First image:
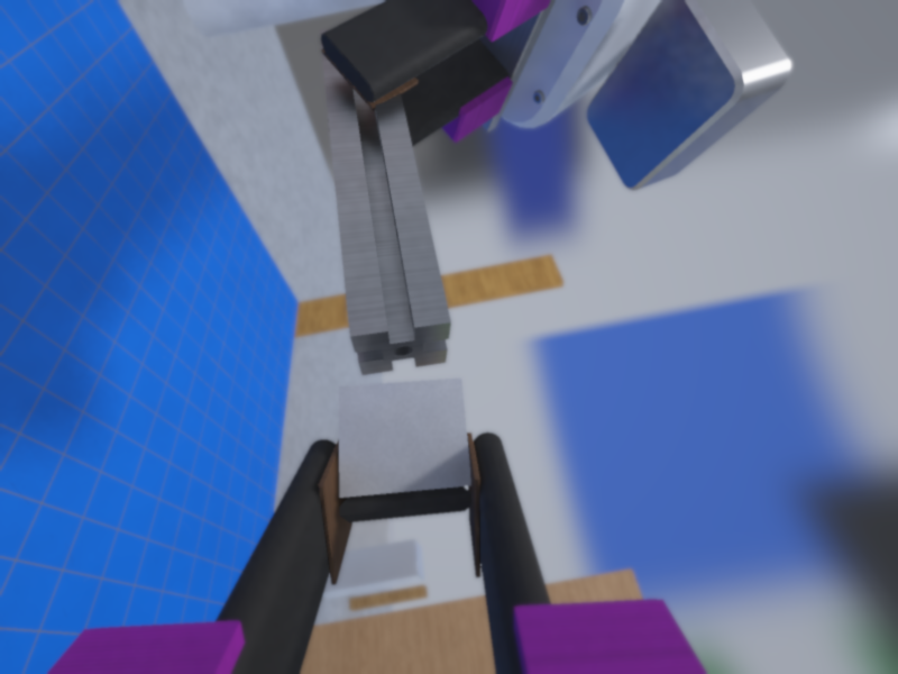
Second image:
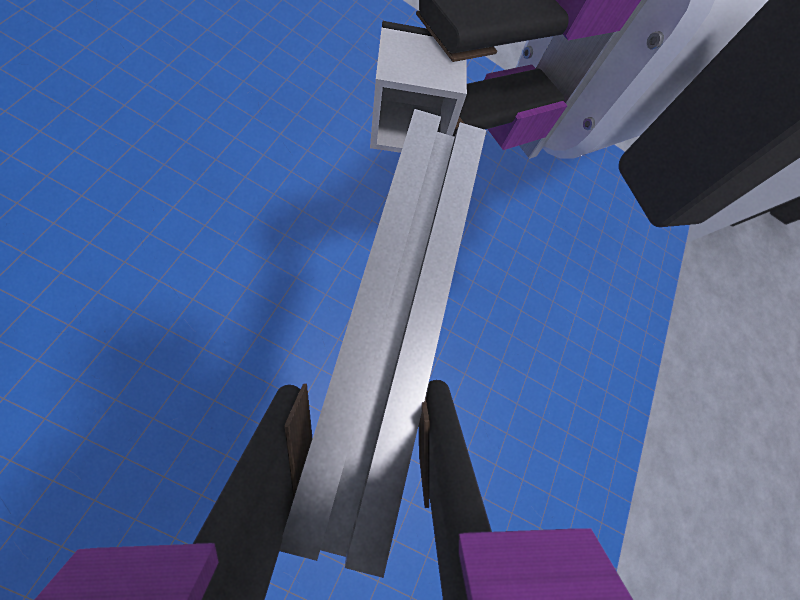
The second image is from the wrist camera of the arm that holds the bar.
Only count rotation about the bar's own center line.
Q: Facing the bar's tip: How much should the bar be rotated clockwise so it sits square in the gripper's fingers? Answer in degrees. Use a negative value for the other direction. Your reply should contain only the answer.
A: +6
